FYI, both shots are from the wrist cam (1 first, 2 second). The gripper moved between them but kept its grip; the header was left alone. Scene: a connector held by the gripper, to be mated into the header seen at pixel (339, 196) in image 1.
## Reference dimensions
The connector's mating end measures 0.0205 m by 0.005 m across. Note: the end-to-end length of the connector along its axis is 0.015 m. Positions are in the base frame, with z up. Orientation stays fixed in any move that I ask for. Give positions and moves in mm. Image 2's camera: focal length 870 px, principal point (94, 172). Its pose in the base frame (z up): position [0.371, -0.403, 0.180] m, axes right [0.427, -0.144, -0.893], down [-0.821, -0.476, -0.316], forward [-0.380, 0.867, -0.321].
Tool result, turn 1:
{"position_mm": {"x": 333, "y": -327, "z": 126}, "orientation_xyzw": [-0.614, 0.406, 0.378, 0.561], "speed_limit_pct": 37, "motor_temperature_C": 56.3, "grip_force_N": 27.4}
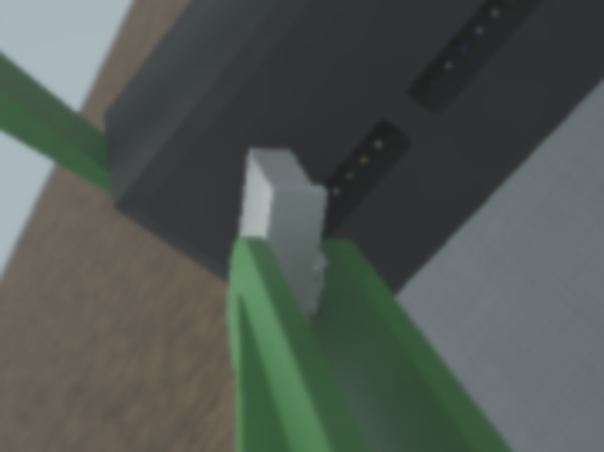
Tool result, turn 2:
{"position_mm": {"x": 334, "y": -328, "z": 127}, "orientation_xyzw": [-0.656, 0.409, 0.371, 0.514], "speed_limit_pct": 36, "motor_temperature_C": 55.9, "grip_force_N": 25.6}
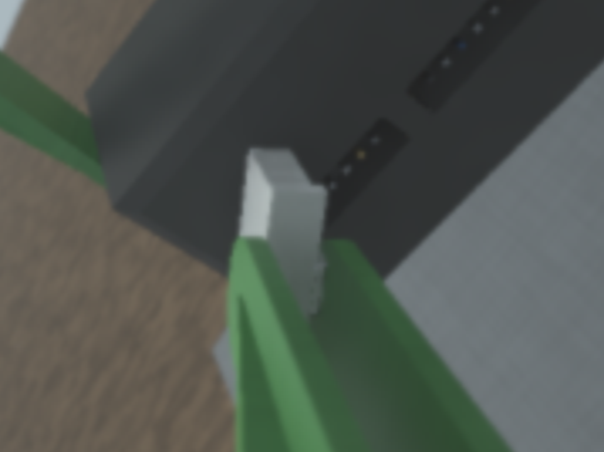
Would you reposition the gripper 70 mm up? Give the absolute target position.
{"x": 334, "y": -328, "z": 197}
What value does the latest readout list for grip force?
25.6 N
